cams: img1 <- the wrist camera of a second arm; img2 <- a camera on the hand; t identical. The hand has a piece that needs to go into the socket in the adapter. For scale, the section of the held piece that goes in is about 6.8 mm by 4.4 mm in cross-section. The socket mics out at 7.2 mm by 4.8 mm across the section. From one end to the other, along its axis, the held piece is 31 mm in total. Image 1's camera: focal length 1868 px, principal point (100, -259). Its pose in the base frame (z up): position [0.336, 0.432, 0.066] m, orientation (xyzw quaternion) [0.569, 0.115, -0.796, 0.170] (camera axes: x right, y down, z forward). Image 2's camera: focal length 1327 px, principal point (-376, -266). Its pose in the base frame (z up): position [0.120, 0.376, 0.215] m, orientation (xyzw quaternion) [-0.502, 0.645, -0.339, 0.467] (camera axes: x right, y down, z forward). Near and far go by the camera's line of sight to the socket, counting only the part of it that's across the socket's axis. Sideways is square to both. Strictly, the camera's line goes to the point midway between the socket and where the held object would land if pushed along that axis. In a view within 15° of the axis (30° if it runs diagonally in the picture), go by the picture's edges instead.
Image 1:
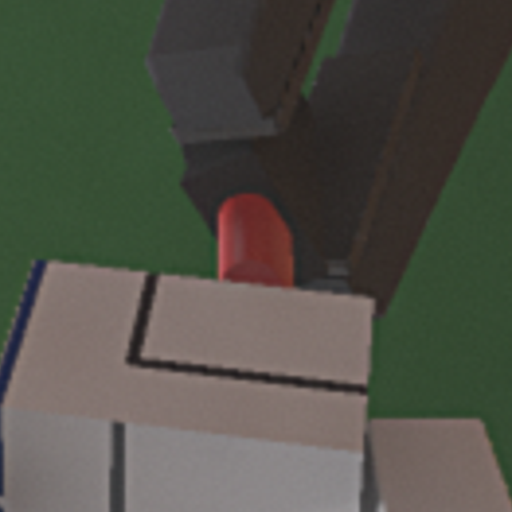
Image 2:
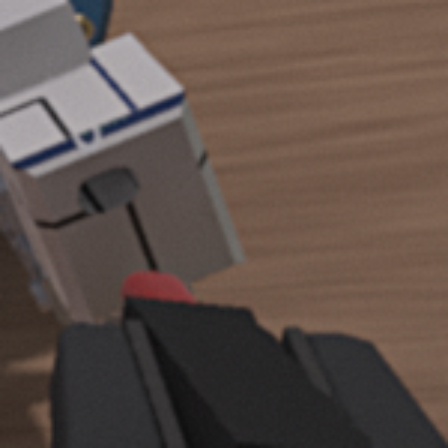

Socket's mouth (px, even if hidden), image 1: (133, 353)
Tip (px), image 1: (257, 295)
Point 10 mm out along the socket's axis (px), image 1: (154, 264)
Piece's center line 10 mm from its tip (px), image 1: (254, 212)
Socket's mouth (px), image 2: (108, 190)
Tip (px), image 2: (151, 291)
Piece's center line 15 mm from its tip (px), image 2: (215, 372)
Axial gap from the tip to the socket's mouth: 7 mm
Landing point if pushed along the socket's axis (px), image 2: (125, 253)
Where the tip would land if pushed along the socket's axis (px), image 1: (247, 357)
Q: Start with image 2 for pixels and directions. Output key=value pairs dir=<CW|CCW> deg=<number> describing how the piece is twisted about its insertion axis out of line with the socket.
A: dir=CW deg=30
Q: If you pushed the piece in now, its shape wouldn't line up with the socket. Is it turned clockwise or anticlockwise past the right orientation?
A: It's turned clockwise past it.
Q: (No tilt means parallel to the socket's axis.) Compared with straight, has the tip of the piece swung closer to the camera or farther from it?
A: farther
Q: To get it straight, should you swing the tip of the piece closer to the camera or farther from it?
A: closer
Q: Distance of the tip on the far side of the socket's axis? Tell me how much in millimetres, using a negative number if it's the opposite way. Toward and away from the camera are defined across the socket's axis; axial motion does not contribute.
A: 8
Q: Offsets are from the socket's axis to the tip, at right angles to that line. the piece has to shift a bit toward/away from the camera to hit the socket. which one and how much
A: toward, 8 mm
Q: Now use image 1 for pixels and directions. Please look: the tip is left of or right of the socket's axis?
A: Right
